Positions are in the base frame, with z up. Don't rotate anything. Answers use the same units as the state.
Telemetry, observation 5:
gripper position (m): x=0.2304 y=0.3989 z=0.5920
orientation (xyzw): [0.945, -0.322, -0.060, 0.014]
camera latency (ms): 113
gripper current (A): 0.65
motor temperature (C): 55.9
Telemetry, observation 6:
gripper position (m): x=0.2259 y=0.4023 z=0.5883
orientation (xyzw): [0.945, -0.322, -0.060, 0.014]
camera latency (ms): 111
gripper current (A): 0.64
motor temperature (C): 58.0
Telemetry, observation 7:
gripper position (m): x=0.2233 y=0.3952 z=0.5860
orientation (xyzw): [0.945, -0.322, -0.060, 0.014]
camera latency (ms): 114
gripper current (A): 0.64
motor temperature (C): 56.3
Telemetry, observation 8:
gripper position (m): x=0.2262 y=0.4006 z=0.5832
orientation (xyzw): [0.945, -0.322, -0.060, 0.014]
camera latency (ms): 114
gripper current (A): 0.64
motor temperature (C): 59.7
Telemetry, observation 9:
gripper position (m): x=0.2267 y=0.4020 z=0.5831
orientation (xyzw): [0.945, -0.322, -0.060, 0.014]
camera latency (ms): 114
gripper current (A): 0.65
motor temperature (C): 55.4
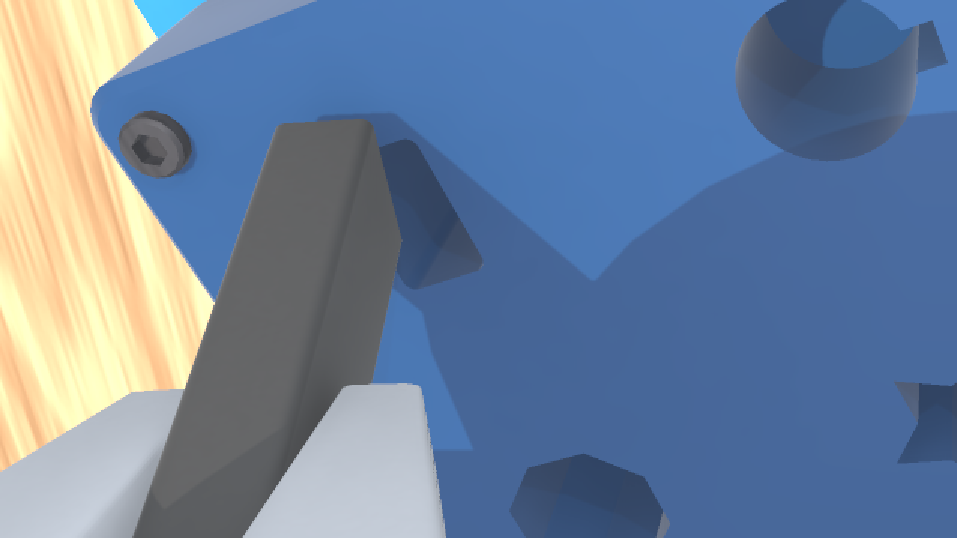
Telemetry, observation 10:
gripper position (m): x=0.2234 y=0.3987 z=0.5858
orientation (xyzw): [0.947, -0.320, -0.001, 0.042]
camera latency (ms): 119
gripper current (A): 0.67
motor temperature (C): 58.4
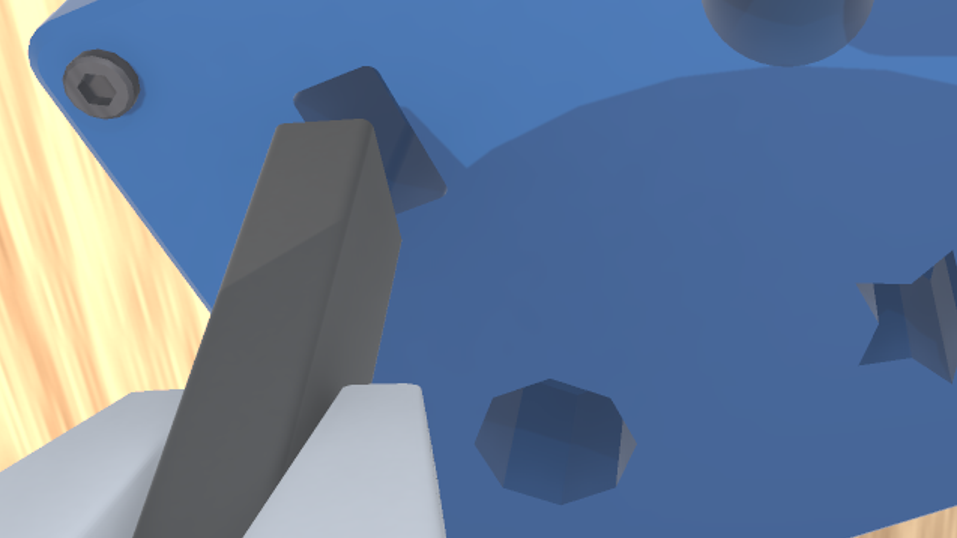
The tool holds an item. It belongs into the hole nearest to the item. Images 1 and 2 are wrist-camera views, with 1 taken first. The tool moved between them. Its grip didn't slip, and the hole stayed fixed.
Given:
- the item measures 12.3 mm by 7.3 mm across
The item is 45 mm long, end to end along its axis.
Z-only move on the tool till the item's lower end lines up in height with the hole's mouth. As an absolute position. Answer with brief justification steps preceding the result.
Now at x=0.2234 y=0.3987 z=0.5858
Move by x=0.0000 y=0.0000 z=-0.0050
x: 0.2234 + 0.0000 = 0.2234
y: 0.3987 + 0.0000 = 0.3987
z: 0.5858 - 0.0050 = 0.5808
So: x=0.2234 y=0.3987 z=0.5808

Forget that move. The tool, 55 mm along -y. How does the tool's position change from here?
x=0.0000 y=-0.0550 z=0.0000
